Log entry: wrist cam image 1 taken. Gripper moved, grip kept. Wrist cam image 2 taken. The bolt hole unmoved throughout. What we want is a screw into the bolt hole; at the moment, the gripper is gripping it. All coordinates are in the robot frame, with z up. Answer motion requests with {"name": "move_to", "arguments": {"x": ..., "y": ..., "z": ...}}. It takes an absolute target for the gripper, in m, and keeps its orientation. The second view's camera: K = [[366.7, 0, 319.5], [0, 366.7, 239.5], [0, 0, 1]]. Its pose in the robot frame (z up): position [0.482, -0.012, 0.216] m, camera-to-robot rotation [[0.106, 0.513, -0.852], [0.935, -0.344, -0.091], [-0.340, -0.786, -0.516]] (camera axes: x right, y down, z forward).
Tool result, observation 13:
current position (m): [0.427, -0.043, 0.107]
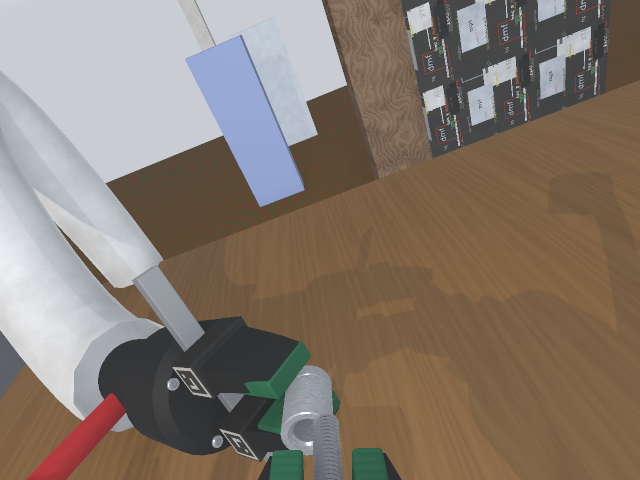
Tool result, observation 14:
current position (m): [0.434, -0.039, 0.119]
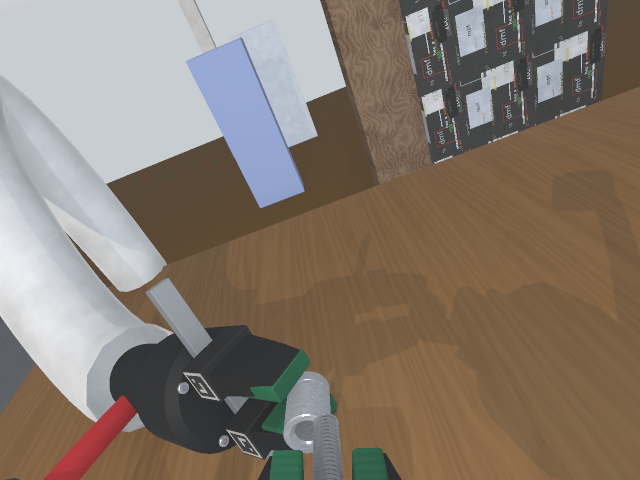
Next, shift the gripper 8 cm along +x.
{"name": "move_to", "arguments": {"x": 0.514, "y": -0.039, "z": 0.119}}
